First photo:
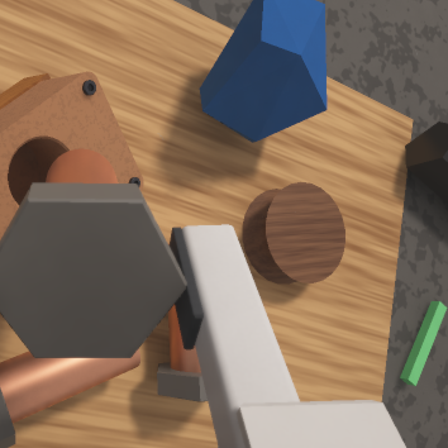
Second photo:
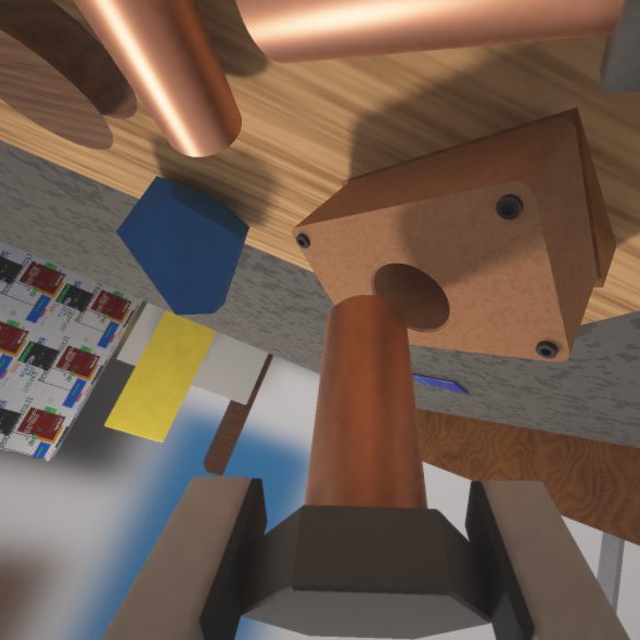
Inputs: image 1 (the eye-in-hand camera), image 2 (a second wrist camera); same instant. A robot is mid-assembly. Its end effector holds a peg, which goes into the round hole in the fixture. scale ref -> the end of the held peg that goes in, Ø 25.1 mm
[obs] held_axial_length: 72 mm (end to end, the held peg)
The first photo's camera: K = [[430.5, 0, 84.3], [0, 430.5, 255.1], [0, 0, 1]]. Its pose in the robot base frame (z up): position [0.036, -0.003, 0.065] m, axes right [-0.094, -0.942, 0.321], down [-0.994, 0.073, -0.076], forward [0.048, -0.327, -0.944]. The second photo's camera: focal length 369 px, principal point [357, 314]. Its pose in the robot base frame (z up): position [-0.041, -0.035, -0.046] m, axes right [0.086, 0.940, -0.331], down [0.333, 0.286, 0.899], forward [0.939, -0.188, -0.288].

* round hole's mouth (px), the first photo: [43, 177]
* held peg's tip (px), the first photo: [81, 184]
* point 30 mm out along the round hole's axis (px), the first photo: [86, 185]
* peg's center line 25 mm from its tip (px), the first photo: [82, 208]
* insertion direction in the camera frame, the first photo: [-0.54, -0.23, 0.81]
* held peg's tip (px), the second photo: [366, 325]
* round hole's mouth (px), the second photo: [408, 299]
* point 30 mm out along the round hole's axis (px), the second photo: [360, 363]
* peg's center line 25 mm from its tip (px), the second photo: [366, 391]
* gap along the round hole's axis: 0.0181 m
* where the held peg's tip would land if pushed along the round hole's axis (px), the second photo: [394, 290]
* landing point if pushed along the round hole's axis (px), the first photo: [56, 179]
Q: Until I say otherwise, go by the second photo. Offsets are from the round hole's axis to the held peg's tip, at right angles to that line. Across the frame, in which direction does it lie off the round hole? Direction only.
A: left
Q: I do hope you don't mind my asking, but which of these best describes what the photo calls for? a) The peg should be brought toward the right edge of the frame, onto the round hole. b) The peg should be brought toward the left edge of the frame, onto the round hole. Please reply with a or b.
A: a
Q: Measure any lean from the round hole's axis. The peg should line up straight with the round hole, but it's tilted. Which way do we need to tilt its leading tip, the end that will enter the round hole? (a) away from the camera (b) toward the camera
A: b
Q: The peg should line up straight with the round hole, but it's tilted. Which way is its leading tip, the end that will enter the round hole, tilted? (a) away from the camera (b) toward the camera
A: a
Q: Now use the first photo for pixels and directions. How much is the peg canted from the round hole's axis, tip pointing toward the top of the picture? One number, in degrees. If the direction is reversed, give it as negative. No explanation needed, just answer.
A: 16
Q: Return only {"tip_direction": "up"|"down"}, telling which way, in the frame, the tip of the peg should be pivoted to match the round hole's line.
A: {"tip_direction": "down"}
